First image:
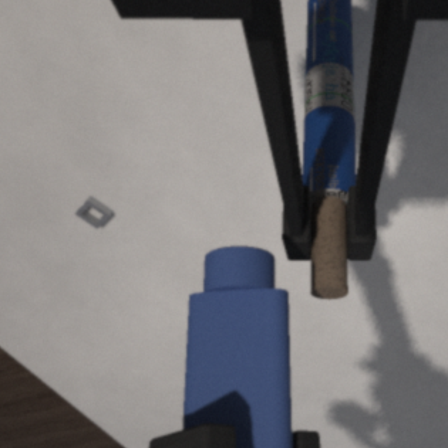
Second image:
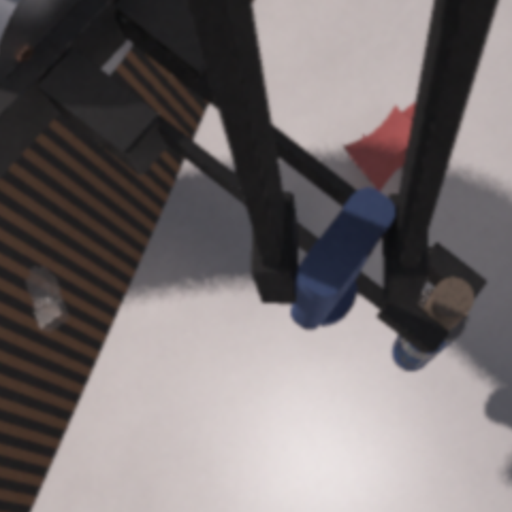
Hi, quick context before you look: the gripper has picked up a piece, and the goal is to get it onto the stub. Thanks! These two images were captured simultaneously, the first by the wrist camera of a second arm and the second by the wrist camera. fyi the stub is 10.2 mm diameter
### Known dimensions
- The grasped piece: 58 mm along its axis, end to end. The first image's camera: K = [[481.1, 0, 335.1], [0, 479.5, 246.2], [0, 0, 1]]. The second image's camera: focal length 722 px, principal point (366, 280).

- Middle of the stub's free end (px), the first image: (329, 293)
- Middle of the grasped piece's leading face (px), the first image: (240, 257)
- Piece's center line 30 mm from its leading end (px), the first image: (238, 399)
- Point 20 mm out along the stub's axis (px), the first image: (329, 368)
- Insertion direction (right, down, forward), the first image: [0.00, -0.90, 0.43]
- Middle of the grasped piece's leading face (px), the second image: (322, 296)
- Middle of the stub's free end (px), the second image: (453, 297)
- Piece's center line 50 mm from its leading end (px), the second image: (342, 251)
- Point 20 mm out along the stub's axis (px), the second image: (466, 281)
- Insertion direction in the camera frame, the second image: [-0.02, 0.20, 0.98]
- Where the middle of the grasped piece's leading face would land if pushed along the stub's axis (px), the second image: (322, 297)
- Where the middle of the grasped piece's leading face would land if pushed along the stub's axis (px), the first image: (240, 253)

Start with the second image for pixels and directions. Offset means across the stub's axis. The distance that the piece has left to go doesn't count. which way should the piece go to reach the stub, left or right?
right

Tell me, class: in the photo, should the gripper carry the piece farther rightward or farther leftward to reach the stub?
It should carry it farther rightward.

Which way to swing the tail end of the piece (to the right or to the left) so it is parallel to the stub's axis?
Left

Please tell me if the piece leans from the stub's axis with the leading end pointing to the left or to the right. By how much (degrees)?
Left, 6°

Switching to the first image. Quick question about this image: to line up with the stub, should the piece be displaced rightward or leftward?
It should be displaced rightward.

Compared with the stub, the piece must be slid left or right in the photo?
Right
